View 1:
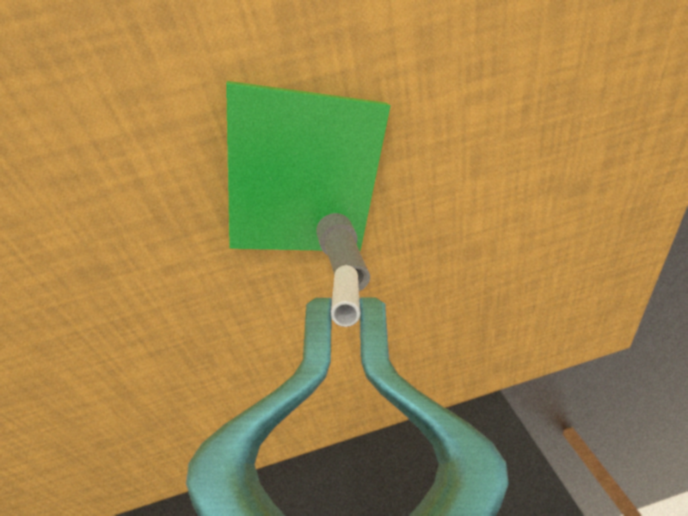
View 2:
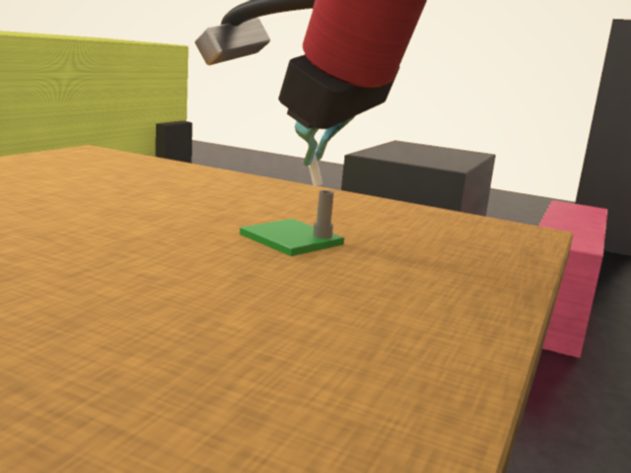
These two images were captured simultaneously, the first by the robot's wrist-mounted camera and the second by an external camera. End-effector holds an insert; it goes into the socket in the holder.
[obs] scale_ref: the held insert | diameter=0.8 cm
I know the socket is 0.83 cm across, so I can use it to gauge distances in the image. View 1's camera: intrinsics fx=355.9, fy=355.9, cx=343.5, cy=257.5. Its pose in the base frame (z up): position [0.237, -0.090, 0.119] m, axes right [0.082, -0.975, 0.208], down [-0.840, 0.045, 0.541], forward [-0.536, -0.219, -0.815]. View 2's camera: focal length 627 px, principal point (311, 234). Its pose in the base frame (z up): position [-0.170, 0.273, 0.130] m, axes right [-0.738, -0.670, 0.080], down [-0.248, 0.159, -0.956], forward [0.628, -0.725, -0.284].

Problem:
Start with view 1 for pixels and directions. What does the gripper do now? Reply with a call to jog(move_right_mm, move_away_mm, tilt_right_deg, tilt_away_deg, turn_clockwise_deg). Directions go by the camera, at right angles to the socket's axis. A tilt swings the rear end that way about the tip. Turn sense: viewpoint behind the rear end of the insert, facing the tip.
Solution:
jog(2.1, 7.2, 8, 16, 0)
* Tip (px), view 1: (346, 276)
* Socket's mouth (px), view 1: (353, 279)
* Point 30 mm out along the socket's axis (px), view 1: (376, 338)
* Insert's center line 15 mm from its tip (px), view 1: (345, 295)
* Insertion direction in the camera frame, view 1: [-0.21, -0.54, 0.81]
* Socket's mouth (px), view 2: (326, 191)
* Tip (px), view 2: (318, 184)
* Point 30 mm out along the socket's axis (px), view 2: (329, 156)
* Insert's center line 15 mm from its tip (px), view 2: (314, 167)
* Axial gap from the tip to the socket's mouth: 5.6 mm
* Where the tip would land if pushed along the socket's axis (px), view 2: (317, 190)
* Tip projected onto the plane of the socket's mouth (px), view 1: (342, 267)
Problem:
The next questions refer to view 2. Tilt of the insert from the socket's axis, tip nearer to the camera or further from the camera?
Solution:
Further
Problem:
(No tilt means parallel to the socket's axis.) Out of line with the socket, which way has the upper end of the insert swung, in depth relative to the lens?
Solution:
Toward the lens
